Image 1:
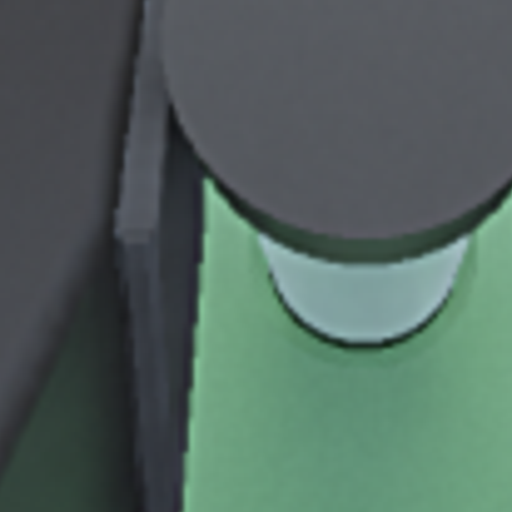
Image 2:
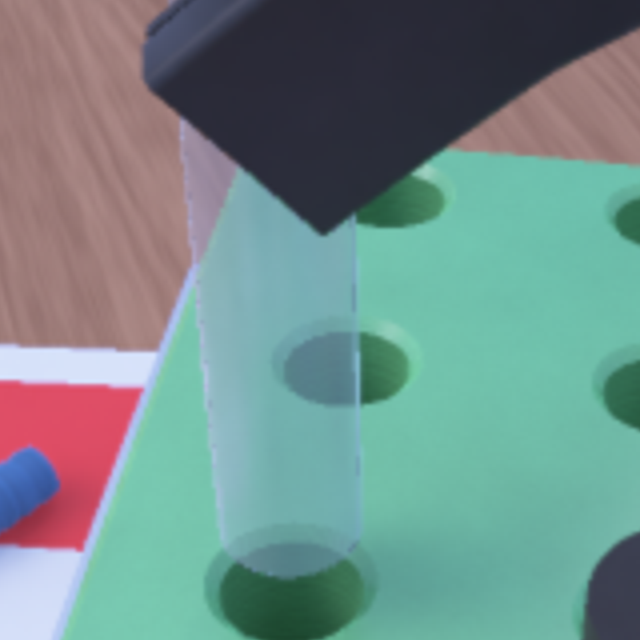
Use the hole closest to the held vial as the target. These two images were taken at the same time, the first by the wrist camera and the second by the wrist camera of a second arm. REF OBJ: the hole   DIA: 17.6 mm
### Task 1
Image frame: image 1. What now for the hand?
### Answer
It's lined up and straight, so push it straight in.
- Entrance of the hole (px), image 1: [362, 251]
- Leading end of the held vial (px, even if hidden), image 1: [363, 245]
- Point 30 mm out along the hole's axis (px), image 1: [364, 204]
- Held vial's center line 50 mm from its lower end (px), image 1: [364, 150]
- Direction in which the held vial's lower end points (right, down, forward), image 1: [0.02, 0.28, 0.96]
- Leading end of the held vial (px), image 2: [291, 532]
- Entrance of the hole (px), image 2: [290, 582]
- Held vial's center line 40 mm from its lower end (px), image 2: [273, 246]
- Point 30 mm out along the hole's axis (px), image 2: [278, 385]
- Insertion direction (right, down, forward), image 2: [0.02, 0.63, 0.78]
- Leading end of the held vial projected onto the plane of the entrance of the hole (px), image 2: [294, 581]
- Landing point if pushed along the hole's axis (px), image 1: [363, 256]
